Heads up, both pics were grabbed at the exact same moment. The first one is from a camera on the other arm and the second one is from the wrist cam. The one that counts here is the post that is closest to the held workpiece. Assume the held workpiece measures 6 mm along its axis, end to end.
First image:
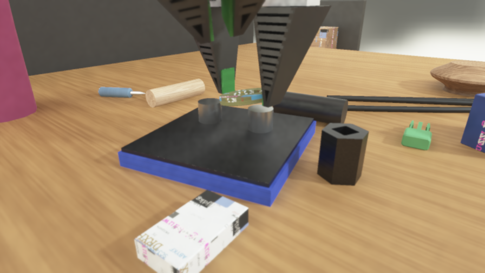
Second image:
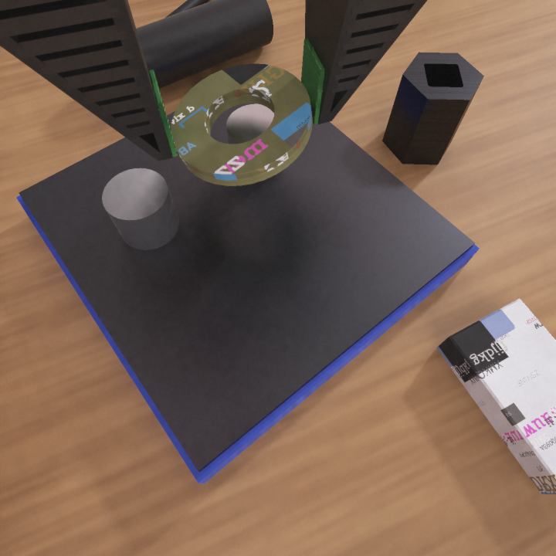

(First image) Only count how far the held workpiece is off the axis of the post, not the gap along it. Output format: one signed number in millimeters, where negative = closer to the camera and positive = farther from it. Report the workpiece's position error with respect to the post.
-2.0
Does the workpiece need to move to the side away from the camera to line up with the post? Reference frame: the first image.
Yes
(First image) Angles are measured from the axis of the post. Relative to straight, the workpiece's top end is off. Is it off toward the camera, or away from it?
away
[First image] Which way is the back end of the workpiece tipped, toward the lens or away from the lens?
Away from the lens
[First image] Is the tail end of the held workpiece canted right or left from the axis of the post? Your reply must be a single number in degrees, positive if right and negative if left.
-8
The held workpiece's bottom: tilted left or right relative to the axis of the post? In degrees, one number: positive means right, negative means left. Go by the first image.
8
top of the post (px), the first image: (260, 108)
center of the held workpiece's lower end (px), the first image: (247, 100)
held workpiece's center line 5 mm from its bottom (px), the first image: (246, 93)
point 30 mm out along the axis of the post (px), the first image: (261, 71)
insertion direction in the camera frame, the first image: [0.01, 0.92, 0.39]
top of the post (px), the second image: (255, 124)
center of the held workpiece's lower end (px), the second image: (243, 129)
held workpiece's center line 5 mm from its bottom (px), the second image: (239, 118)
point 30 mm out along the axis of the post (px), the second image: (251, 44)
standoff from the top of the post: 7.6 mm
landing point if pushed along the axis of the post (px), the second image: (245, 146)
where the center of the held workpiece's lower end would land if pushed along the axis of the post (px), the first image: (247, 108)
